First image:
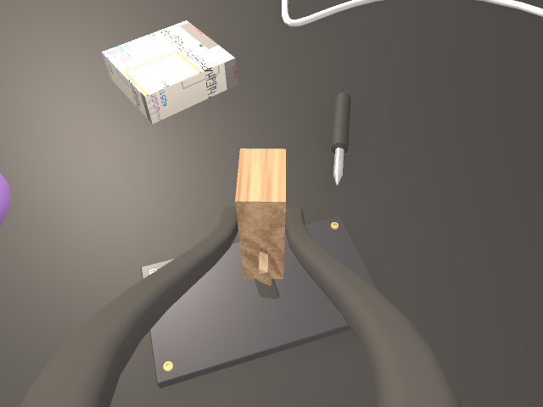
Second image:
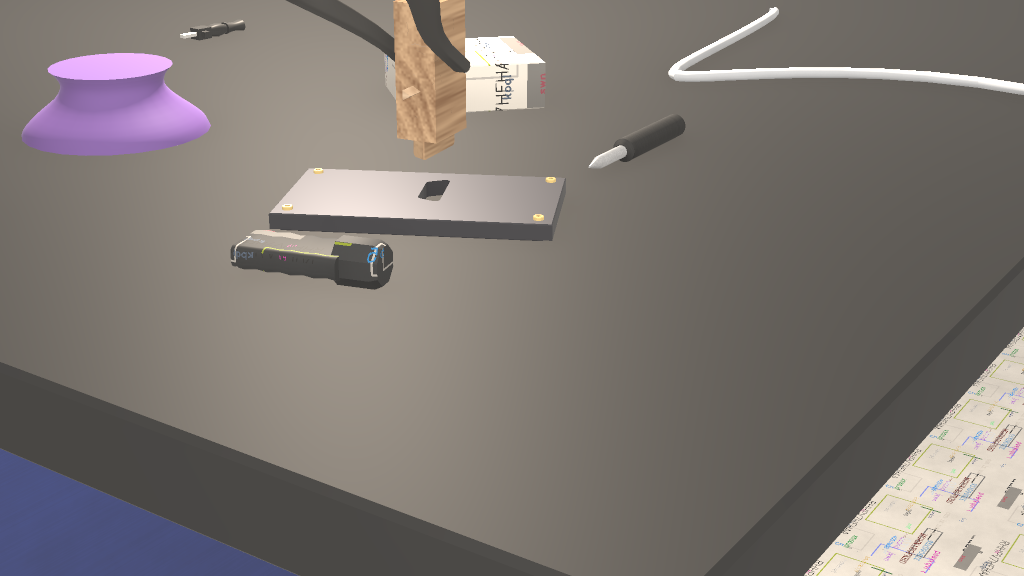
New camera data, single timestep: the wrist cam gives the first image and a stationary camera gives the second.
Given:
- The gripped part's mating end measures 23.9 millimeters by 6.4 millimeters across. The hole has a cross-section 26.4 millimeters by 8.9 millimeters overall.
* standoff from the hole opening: 15.9 mm
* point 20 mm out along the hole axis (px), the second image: (432,138)
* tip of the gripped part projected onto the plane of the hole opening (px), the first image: (265,280)

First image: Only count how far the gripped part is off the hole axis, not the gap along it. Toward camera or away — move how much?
2.2 mm away from the camera.

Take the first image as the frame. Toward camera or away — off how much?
2.2 mm toward the camera.
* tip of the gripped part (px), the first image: (264,262)
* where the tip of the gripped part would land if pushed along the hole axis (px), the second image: (433,191)
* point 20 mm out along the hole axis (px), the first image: (262,253)
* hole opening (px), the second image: (433,190)
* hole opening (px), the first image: (263,275)
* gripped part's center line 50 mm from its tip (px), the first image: (262,187)
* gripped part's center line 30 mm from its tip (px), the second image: (431,71)

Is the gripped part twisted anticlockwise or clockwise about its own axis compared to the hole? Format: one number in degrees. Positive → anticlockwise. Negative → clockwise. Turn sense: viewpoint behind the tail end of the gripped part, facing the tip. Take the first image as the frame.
-18.3
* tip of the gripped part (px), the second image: (432,151)
